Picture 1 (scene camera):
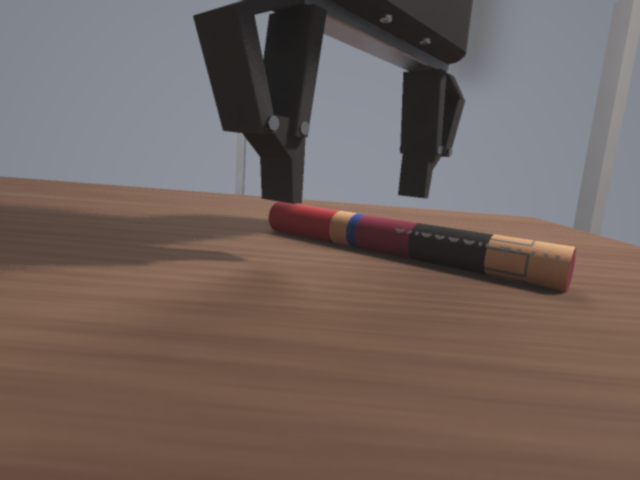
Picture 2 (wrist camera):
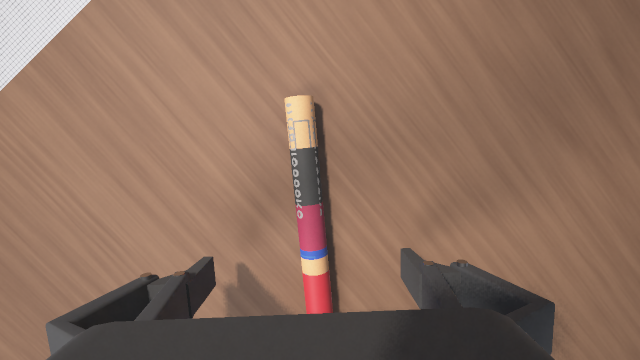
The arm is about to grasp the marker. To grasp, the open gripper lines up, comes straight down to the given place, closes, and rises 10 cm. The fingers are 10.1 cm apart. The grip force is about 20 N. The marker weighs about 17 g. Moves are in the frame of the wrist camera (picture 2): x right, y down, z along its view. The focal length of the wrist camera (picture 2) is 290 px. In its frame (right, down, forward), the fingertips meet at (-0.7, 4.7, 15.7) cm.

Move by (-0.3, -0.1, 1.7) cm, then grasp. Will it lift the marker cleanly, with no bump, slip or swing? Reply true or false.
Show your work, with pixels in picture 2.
Open fingertips: (219, 260) and (387, 253)
Their height above the table: 0.6 cm
Way in: clear.
The fingers overlap it by 1.0 cm from their tips.
Width at the pads: 1.5 cm
Once gripped, the pads press on it head-on.
Weight: about 17 g
Center of mass: (310, 221), 2.5 cm horizontally from the middle of where it's gripped
The pads can hold that.
Answer: true
